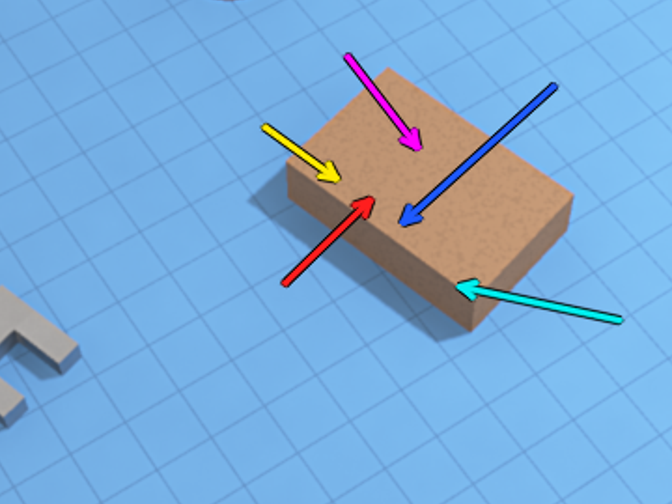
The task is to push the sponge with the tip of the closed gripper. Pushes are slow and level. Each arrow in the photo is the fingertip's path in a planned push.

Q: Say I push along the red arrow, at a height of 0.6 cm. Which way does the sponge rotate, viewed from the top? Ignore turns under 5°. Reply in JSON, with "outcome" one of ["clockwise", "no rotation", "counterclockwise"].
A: {"outcome": "clockwise"}
